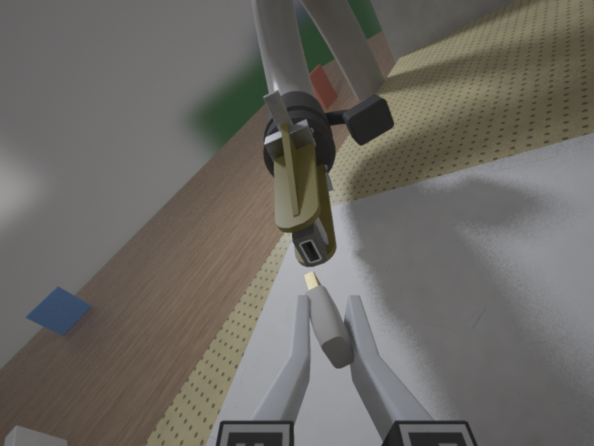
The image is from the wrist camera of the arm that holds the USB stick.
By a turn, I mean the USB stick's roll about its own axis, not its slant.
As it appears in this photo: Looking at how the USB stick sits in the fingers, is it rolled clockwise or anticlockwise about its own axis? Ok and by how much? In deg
26 degrees anticlockwise
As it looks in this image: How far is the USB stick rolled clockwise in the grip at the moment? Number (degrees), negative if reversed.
-26
